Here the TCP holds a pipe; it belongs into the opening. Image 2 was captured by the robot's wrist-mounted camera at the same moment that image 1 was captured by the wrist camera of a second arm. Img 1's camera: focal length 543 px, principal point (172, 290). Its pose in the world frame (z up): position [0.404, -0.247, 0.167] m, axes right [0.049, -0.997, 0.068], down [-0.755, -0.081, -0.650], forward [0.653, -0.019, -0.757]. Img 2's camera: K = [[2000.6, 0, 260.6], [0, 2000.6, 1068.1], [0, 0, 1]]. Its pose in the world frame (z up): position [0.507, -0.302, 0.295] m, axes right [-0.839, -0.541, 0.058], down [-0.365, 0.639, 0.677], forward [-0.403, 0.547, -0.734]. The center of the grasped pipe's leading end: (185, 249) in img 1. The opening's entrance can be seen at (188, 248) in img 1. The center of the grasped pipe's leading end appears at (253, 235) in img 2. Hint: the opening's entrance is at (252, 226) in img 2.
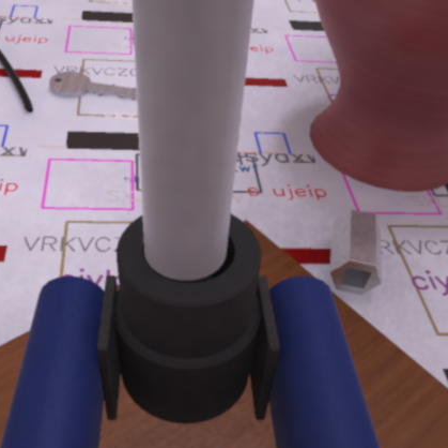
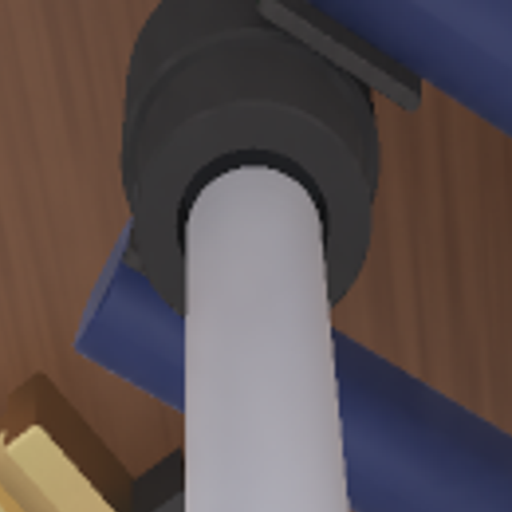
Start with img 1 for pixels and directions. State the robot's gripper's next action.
It's lined up and straight, so push it straight in.
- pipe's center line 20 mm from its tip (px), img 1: (188, 132)
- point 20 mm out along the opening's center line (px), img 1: (192, 131)
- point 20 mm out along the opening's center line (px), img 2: (256, 327)
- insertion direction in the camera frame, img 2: [-0.02, -0.72, 0.70]
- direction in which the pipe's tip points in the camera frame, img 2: [-0.02, -0.72, 0.70]
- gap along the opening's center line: 0 mm
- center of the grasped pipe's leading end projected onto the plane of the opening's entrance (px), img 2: (253, 234)
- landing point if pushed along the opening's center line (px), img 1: (185, 250)

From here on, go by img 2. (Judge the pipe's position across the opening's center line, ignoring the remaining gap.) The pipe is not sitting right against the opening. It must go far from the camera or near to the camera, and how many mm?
Near to the camera, by 1 mm.

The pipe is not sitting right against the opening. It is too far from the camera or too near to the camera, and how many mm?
Too far from the camera, by 1 mm.
